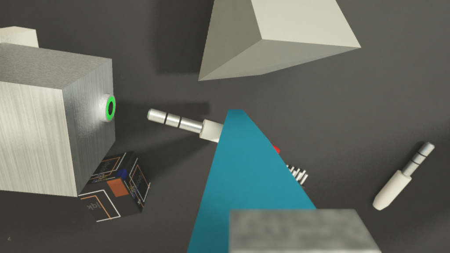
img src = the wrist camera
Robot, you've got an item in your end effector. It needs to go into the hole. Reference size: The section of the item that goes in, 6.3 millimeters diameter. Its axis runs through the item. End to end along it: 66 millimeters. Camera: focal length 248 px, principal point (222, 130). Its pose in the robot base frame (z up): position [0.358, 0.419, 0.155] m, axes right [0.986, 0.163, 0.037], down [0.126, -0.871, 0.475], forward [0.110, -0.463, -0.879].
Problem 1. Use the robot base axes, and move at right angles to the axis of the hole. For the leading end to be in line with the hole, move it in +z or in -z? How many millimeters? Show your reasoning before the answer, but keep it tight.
Move down in the image ≈ -0.2 mm, along [0.00, -0.90, 0.44]
Move away from the camera ≈ -5.7 mm, along [0.00, -0.44, -0.90]
z: -0.2 × 0.44 + -5.7 × -0.9 = 5.0 mm
Answer: +z, 5.0 mm
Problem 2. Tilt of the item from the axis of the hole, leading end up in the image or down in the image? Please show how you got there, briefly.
Leading end at (148, 113)
30 mm back along its center line: (202, 128)
If it were straight, that would be at (204, 120)
The difference has a component of 7.8 px down in the image
At about 1.81 px/mm, that's 7.8 / 1.81 = 4.3 mm
Its back end leans asin(4.3 / 30) = 8° that way, so its leading end points up in the image
Answer: Up
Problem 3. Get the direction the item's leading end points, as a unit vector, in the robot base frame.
[-0.98, 0.18, 0.04]
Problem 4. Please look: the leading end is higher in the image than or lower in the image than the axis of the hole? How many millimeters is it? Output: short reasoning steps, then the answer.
Leading end at (148, 113), hole at (110, 108)
Gap along the axis ≈ 17.4 mm
Pushed straight in, it lands at (114, 109)
Its miss has a component of 0.4 px down in the image
Scale that way ≈ 1.95 px/mm
Offset = 0.4 / 1.95 = 0.2 mm
Answer: Lower, 0.2 mm
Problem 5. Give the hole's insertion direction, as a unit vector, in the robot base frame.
[-1.00, 0.00, 0.00]
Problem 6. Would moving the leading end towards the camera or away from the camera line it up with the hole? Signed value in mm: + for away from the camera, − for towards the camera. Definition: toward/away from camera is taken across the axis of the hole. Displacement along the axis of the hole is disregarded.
-5.7
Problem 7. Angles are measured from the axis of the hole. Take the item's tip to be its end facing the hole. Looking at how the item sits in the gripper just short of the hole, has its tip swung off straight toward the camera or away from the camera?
Its tip has swung 7° toward the camera.
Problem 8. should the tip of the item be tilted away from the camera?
yes
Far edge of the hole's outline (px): (113, 108)
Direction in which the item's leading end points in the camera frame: [-0.94, -0.26, -0.23]
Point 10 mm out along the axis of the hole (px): (131, 110)
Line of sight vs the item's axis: 86 degrees
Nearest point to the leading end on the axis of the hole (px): (146, 112)
